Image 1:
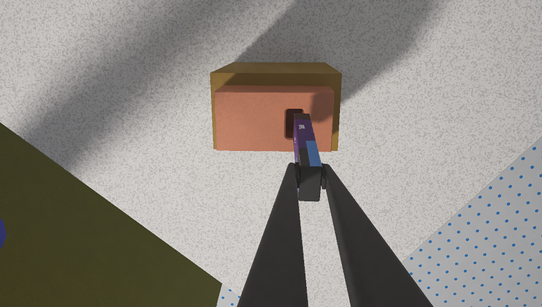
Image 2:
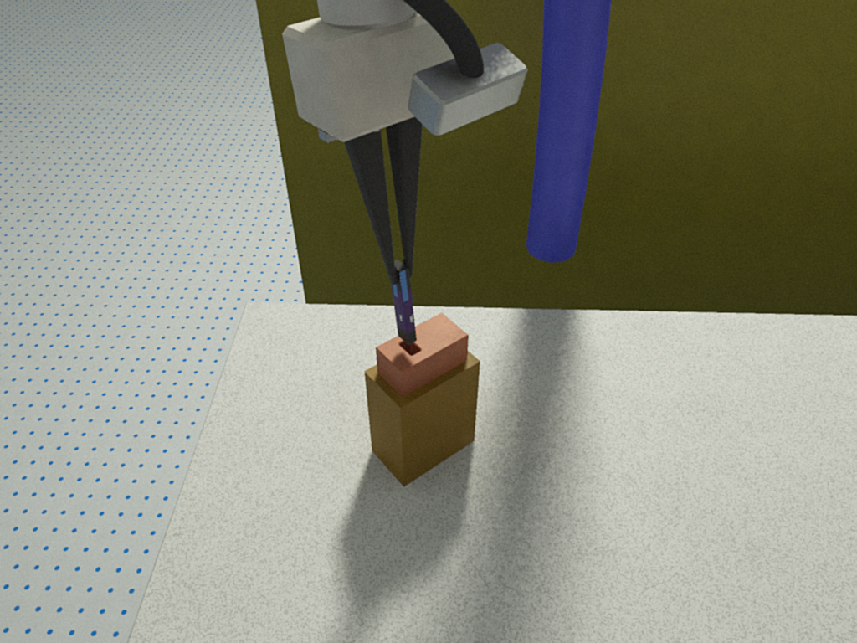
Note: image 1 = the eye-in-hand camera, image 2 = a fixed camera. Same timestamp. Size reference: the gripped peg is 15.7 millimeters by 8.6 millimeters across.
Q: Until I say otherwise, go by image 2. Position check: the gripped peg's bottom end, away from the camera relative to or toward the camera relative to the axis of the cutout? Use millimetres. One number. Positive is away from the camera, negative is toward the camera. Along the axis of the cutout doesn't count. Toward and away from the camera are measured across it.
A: -3
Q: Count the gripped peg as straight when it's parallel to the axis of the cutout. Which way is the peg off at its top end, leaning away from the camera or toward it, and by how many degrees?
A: Away from the camera, 4°
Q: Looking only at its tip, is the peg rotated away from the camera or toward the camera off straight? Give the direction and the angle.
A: Toward the camera, 4°
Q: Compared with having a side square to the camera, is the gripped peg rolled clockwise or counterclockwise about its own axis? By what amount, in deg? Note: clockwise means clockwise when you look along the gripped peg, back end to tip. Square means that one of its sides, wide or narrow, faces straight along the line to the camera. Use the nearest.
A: counterclockwise, 31°
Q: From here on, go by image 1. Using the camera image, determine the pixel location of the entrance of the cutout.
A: (294, 123)
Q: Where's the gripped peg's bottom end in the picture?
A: (301, 126)
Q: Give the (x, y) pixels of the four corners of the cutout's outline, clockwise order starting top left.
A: (285, 108), (304, 109), (303, 138), (285, 138)
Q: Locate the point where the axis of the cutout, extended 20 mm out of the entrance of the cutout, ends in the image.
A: (295, 131)
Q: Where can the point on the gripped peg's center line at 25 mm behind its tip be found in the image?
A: (303, 142)
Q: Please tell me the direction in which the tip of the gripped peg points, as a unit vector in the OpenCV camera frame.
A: [0.02, -0.38, 0.92]
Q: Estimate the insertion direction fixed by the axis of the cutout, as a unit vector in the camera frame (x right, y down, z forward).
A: [0.04, -0.29, 0.96]
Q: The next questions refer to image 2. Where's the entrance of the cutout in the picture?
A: (409, 346)
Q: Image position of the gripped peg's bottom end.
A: (407, 338)
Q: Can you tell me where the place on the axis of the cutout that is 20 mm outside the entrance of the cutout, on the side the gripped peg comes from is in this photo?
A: (409, 328)
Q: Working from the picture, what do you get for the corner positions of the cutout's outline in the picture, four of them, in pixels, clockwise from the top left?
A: (398, 343), (408, 337), (421, 349), (411, 355)
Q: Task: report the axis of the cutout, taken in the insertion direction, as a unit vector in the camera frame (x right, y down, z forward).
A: [0.00, 0.73, 0.68]
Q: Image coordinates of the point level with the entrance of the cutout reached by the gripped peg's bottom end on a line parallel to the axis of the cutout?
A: (407, 349)
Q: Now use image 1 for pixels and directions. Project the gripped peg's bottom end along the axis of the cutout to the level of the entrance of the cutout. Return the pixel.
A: (300, 121)
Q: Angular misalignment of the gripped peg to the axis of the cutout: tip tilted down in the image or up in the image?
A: up
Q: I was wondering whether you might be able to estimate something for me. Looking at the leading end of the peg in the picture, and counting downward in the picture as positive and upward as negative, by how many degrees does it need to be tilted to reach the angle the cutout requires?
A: +6°
